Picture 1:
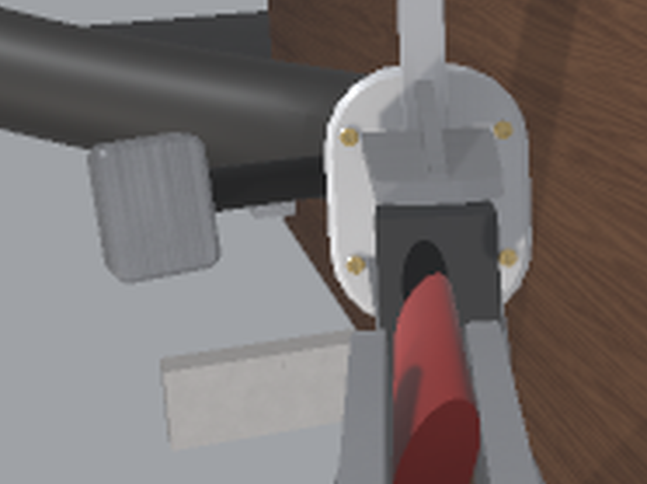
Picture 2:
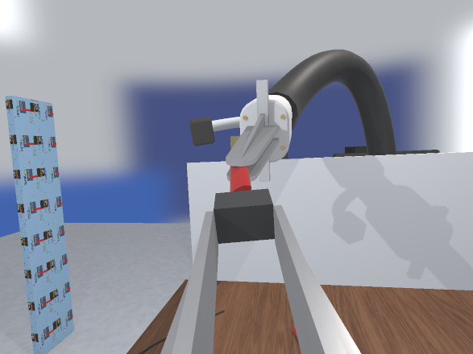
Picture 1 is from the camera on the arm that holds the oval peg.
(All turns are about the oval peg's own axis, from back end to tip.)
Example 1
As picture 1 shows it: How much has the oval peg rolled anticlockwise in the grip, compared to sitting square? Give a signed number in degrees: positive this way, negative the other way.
-28
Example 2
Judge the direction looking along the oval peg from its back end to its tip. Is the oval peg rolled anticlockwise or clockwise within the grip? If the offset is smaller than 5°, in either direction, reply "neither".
Clockwise
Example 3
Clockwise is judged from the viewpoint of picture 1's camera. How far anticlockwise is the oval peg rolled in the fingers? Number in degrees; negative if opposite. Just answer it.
-28
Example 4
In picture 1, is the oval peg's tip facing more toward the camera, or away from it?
Away
